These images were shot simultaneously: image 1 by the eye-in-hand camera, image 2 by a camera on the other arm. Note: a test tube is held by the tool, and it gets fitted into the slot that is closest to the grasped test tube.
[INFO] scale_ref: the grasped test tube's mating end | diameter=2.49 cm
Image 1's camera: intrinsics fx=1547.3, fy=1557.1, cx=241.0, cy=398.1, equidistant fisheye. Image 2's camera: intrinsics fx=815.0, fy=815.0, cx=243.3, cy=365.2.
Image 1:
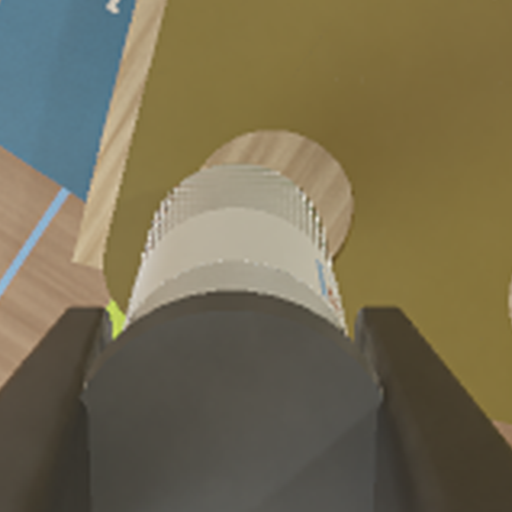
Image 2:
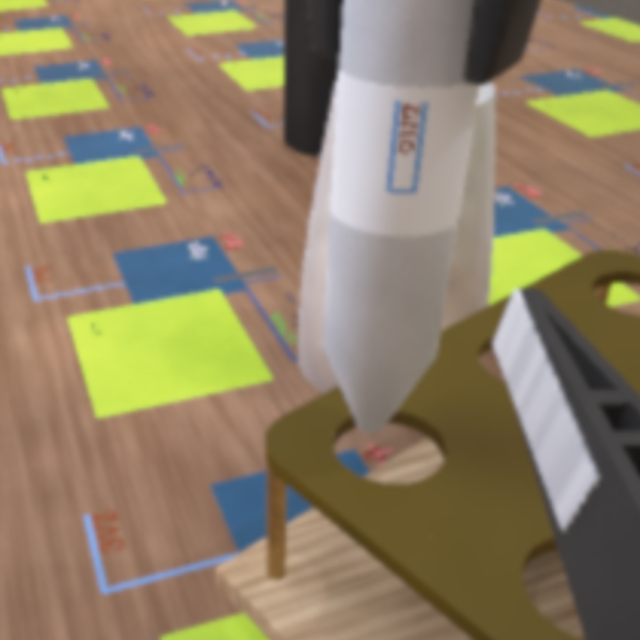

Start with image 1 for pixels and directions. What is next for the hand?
Tilt the test tube's back end 2 degrees toward the bottom of the picture, pivoting on its tip. Shift the test tube 5 mm right. Then guide it straight in.
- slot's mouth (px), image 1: [271, 212]
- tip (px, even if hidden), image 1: [238, 217]
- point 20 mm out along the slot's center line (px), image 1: [274, 245]
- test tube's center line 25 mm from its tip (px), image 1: [237, 255]
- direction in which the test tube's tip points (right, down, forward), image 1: [0.00, -0.32, 0.95]
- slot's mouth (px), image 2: [389, 444]
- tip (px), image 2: [370, 424]
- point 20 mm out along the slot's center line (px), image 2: [396, 375]
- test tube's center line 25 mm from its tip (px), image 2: [380, 333]
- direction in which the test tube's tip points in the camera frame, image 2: [0.00, 0.83, 0.56]
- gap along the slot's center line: 4 mm
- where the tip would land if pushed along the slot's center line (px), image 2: [369, 436]
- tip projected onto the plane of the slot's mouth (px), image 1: [238, 212]
